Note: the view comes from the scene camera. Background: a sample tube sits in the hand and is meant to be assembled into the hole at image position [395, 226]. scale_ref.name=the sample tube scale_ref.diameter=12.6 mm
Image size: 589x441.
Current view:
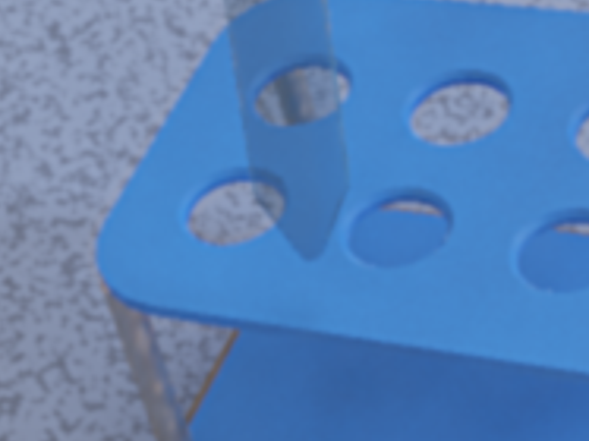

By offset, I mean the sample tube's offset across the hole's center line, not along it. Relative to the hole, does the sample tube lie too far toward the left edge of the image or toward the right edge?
It lies too far toward the left edge.
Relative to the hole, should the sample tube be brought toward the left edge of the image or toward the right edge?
It should be brought toward the right edge.
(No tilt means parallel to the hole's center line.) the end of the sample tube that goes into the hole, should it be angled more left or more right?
right
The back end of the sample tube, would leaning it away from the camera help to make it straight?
No
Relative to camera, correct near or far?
Far
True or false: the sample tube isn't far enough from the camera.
True
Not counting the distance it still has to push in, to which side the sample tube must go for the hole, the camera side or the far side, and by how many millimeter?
To the far side, 8.3 mm.
